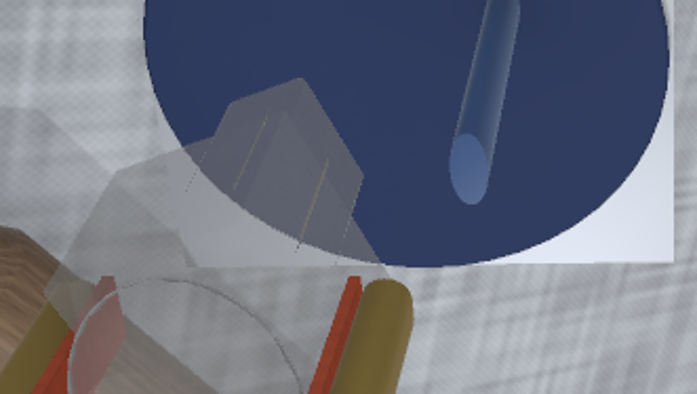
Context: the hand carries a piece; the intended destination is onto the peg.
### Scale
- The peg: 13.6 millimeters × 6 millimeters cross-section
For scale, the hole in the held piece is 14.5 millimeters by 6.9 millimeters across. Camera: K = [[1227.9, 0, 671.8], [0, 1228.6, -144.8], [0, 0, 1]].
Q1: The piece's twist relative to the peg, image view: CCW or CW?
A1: CCW
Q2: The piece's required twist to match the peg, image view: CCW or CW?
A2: CW
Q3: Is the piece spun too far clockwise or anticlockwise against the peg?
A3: anticlockwise
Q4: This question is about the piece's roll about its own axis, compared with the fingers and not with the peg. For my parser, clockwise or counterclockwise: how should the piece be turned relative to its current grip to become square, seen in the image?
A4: clockwise
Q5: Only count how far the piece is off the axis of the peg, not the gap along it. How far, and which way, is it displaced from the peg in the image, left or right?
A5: 26.4 mm left
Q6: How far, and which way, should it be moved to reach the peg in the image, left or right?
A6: 26.4 mm right
